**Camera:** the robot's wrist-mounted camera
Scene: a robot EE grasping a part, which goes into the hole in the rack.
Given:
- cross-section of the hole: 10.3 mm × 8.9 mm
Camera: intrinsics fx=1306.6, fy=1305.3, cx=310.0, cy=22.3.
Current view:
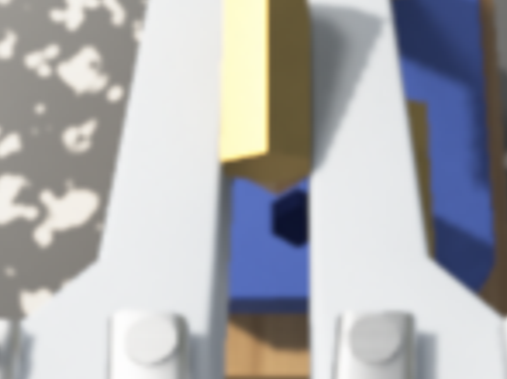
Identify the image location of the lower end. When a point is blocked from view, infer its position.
(276, 163)
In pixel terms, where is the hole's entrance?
(298, 217)
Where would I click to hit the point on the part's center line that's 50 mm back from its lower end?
(268, 10)
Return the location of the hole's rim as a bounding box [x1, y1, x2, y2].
[270, 188, 325, 247]
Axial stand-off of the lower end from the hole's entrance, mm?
Hard to tell from nearly end-on: probably 17 to 39 mm. A side view would settle it.
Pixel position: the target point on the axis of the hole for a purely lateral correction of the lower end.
(295, 166)
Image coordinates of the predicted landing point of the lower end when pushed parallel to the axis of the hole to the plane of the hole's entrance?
(282, 215)
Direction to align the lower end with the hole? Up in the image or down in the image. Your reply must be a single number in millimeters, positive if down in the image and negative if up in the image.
0.4
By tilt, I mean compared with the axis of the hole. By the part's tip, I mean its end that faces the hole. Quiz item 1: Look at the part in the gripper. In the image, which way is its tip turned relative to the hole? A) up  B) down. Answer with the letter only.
B
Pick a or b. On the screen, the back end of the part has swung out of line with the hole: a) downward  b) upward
b
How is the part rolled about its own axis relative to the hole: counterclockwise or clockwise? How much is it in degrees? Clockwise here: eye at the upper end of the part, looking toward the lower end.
Clockwise, 0.3°
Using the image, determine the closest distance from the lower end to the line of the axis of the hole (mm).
2.6 mm
